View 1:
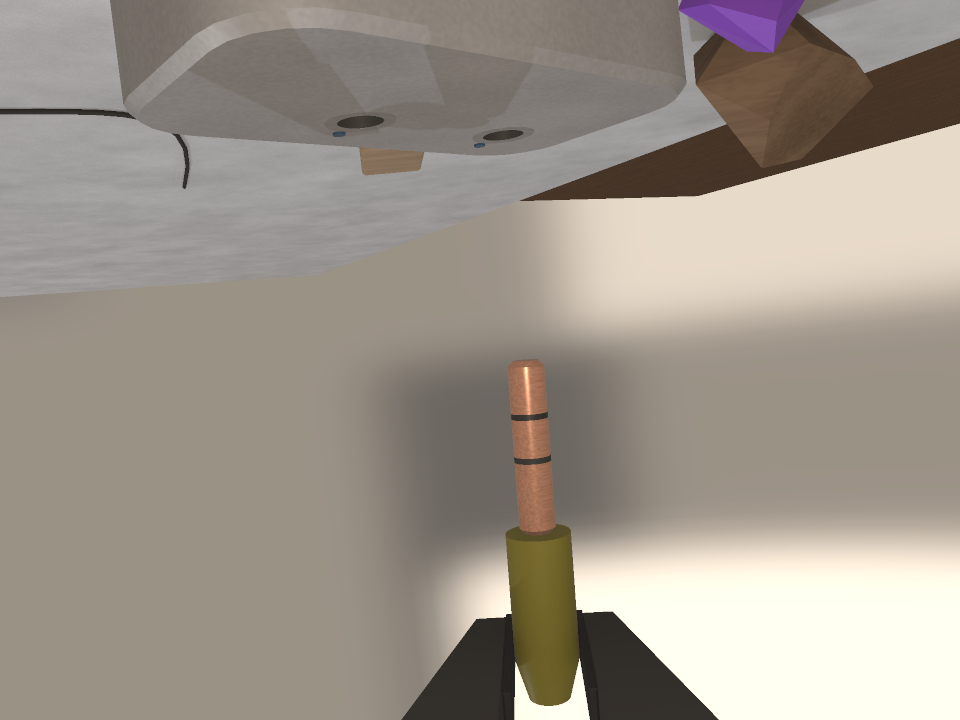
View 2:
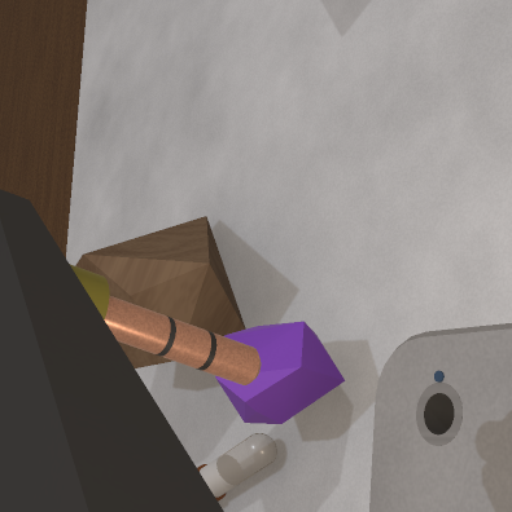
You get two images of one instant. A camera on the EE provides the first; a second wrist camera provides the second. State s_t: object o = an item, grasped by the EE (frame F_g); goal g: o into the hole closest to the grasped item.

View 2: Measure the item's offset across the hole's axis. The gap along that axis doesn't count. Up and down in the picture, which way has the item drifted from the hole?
Down
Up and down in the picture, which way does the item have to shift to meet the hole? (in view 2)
Up
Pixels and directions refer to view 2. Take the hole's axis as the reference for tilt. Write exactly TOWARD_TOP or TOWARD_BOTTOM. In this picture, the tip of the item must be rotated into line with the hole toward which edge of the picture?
TOWARD_TOP
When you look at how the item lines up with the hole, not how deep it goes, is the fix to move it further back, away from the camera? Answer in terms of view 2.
Yes
